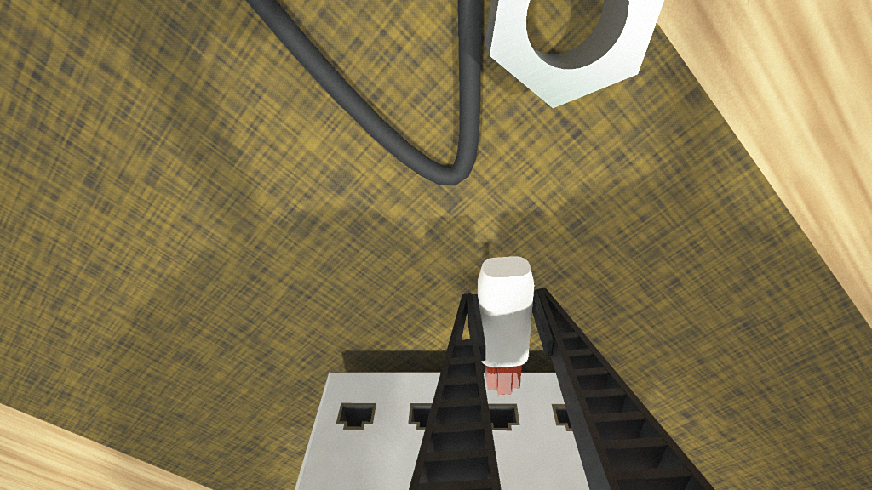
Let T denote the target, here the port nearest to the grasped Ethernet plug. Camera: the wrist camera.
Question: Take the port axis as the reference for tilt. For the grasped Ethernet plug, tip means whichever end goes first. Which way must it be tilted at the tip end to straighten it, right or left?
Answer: left
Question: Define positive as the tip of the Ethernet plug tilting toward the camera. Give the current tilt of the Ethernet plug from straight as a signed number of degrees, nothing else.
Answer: -1.7
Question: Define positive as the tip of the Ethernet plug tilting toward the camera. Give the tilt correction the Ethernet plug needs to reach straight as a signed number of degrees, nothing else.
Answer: 1.7
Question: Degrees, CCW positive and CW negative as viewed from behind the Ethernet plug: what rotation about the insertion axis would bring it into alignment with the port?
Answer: -3.4°
